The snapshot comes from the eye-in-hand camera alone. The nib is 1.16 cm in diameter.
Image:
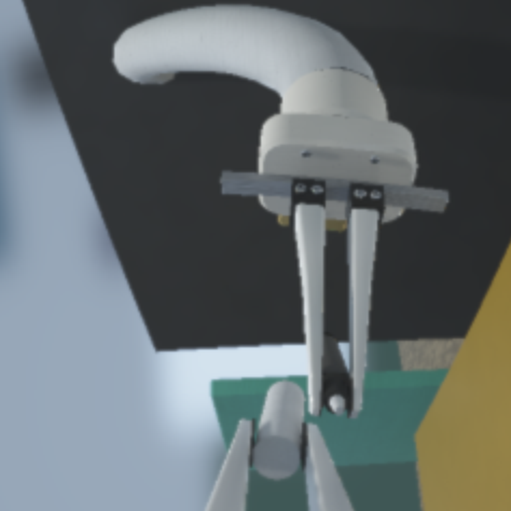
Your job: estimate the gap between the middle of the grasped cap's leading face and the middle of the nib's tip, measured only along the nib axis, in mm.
3

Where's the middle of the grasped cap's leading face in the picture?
(285, 398)

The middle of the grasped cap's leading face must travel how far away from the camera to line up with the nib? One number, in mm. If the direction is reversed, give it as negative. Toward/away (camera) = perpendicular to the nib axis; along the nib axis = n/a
+9

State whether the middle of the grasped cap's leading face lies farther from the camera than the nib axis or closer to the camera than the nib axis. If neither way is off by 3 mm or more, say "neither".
Closer

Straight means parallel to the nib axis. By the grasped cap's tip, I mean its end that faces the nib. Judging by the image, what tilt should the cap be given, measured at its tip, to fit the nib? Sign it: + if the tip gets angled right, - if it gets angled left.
-3°

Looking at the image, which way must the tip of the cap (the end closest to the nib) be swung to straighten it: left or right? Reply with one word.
left

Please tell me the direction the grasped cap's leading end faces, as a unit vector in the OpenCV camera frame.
[0.12, -0.33, 0.94]

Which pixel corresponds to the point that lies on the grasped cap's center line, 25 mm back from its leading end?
(281, 423)

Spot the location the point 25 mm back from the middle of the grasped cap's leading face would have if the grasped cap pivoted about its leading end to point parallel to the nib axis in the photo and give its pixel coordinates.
(285, 423)

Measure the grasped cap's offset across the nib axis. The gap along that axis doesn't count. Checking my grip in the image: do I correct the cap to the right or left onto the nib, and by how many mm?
Right, 19 mm

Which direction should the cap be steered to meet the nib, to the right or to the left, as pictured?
It should be steered to the right.

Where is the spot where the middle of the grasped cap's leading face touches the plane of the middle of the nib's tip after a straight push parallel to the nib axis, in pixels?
(285, 395)

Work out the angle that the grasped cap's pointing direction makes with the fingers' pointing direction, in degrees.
4

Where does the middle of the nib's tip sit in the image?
(339, 410)
